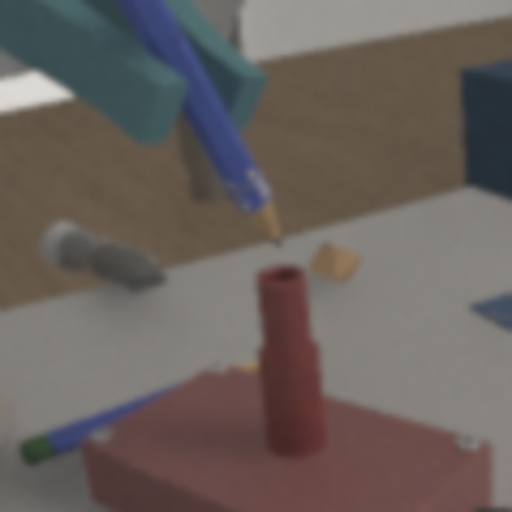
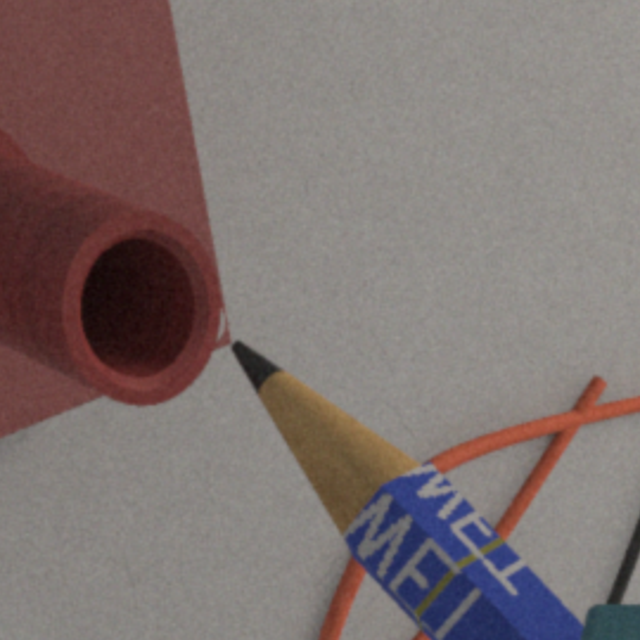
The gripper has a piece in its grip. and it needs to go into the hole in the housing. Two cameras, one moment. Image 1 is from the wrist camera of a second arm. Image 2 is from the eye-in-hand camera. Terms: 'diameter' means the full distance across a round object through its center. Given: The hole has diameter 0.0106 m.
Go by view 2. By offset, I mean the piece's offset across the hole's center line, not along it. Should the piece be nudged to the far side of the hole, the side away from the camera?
No

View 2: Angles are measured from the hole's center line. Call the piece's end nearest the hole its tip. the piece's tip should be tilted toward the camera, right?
no

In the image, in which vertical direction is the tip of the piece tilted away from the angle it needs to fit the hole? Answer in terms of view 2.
Up

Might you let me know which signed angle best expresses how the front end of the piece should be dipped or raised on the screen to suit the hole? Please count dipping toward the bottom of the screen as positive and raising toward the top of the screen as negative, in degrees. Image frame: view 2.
+22°
